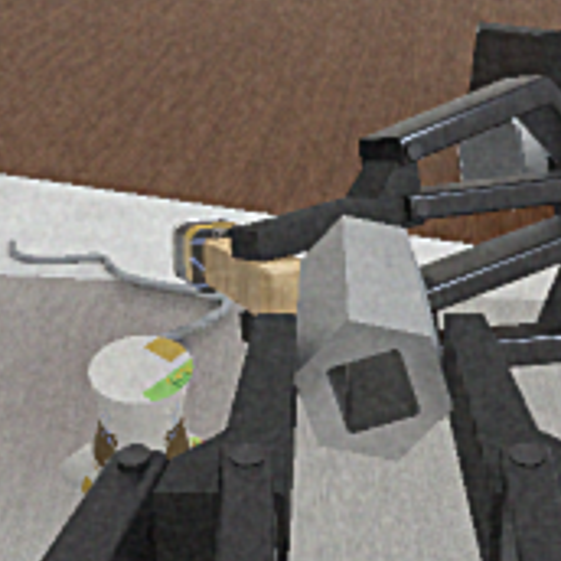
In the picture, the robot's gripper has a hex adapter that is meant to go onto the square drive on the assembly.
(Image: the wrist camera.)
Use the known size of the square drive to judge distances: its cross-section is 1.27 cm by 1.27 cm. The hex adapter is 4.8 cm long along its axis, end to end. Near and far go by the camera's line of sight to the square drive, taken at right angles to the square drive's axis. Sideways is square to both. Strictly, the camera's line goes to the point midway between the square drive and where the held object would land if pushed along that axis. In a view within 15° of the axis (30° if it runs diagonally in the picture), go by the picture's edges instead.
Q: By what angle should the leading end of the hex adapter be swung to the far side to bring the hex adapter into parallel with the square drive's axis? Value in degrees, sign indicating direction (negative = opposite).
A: -11

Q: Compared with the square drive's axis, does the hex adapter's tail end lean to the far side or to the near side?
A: Near side

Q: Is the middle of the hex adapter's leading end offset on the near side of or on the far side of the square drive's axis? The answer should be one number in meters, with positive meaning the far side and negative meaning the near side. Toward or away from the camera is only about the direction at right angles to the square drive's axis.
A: +0.0095

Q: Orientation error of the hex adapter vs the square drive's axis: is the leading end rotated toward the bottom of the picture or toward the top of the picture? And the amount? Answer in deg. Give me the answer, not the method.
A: Up, 23 degrees

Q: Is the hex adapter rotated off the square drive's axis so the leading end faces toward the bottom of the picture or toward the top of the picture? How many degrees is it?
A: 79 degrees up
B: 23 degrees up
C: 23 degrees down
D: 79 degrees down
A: B

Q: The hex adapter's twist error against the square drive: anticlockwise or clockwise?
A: The twist error is anticlockwise.

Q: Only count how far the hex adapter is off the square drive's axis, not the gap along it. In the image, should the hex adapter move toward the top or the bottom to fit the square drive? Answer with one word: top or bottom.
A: bottom

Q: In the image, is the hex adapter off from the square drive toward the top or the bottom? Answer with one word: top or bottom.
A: top
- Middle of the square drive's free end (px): [288, 291]
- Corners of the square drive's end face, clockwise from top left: [265, 270], [309, 266], [311, 312], [267, 317]
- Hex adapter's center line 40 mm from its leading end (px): [371, 368]
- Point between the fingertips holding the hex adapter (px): [369, 352]
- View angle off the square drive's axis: 19 degrees
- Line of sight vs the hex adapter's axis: 25 degrees
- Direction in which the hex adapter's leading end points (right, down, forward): [0.02, -0.21, 0.98]
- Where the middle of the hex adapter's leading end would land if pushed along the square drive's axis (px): [340, 264]
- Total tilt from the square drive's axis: 26 degrees
